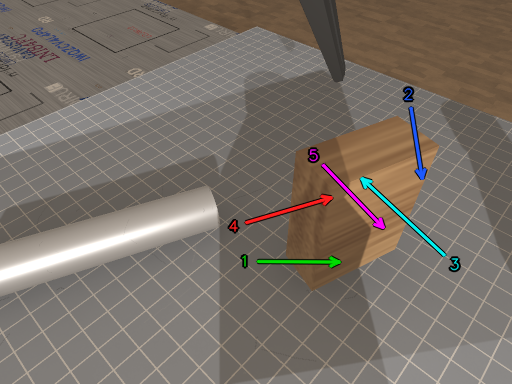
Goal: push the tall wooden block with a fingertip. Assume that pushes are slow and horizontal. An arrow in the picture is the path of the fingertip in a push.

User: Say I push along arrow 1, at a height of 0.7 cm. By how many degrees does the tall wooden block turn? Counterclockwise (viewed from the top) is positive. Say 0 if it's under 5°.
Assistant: 14
